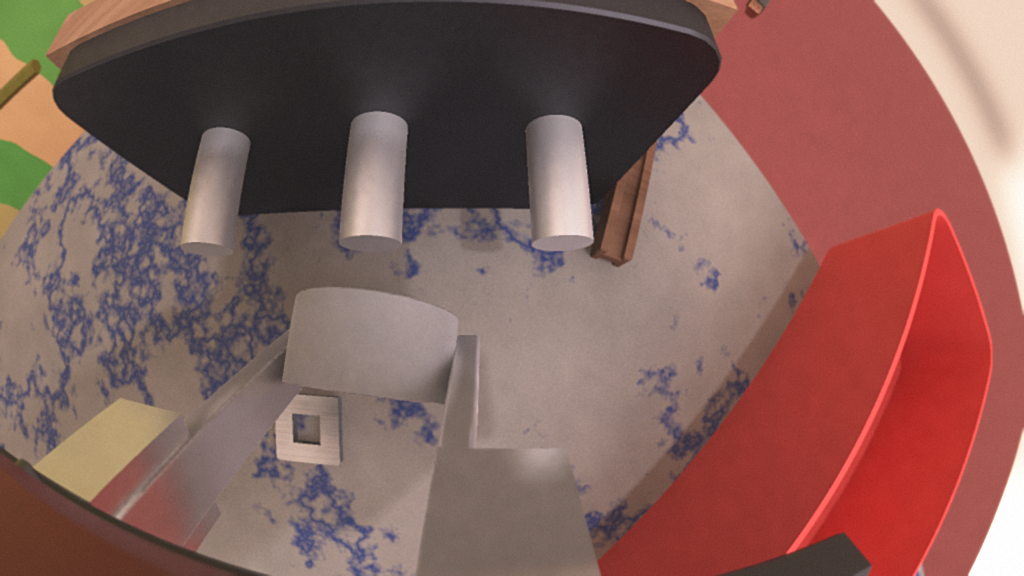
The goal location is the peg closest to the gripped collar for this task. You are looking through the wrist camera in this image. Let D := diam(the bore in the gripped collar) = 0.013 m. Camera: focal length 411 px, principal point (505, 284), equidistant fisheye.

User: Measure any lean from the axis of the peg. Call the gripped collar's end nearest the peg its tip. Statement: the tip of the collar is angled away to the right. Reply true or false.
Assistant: true

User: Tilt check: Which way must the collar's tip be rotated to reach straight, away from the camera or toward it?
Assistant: The tip must be rotated 6° toward the camera.

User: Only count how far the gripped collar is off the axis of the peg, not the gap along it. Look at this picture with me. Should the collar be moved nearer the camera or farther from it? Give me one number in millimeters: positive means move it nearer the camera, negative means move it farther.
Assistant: +9.3 mm

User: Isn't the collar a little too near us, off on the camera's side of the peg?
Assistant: No

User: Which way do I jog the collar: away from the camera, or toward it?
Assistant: toward

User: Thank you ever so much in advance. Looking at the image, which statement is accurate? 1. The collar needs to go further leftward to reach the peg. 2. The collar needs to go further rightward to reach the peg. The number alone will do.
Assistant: 1

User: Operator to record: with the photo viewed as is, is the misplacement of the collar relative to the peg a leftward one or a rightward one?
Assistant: Rightward

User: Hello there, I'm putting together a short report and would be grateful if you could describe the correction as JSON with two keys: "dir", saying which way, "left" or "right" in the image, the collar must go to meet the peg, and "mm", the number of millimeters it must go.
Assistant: {"dir": "left", "mm": 1.7}
